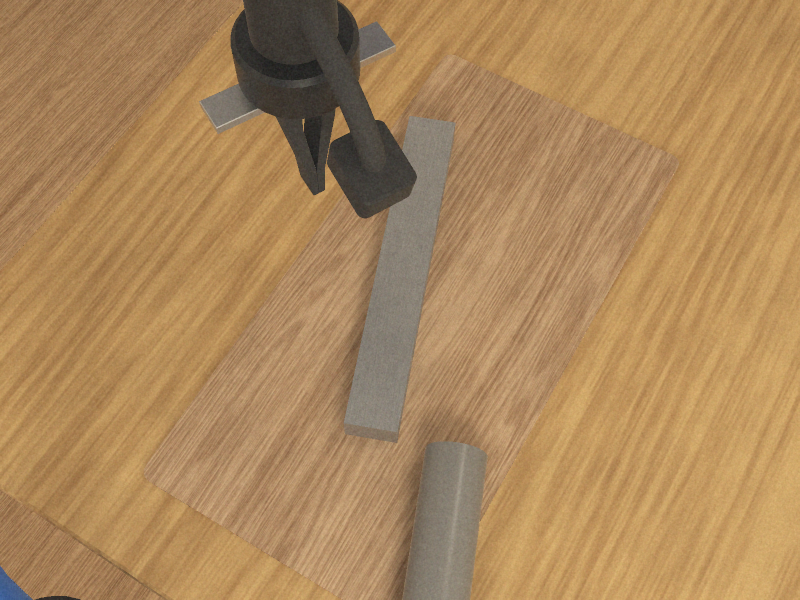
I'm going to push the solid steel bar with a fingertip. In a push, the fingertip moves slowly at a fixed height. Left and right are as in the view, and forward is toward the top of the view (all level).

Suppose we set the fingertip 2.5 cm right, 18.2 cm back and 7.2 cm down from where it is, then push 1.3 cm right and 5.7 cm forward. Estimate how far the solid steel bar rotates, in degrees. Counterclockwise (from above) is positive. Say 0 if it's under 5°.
0
